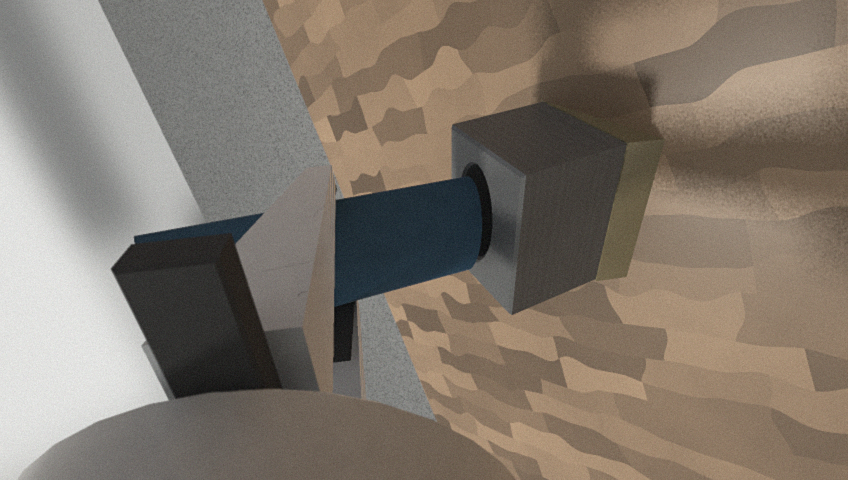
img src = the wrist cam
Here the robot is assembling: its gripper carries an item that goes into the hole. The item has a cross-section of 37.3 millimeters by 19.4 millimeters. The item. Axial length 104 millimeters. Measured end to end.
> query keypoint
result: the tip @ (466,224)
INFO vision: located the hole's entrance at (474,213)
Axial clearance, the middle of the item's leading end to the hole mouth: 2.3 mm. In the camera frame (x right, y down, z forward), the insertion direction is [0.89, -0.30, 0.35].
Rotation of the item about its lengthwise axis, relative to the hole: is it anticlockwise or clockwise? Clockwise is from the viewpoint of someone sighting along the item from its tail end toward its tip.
anticlockwise
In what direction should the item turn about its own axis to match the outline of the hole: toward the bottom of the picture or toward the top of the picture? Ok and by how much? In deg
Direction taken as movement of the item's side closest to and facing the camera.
down, 6°
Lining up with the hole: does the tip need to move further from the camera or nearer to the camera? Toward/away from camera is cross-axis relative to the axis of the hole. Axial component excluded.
nearer
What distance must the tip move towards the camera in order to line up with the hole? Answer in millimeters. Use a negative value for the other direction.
+4.6
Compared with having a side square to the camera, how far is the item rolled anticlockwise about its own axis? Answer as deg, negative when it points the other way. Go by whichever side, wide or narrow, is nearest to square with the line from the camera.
-30
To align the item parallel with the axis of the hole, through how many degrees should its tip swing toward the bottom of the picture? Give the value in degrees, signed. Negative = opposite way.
-5
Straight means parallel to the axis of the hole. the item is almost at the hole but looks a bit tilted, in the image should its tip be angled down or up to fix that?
its tip should be angled up.
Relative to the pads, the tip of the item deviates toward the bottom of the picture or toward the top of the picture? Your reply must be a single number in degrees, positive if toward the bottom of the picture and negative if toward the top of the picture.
+7
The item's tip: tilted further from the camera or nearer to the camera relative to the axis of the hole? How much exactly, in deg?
further, 5°
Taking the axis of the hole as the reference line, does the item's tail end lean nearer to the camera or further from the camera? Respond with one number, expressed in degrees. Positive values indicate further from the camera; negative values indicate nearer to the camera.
-5
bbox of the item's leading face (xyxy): [452, 176, 481, 269]
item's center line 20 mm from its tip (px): (418,235)
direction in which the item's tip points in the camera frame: [0.88, -0.21, 0.43]
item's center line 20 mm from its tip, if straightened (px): (418,241)
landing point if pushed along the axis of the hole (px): (472,223)
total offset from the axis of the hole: 5.5 mm
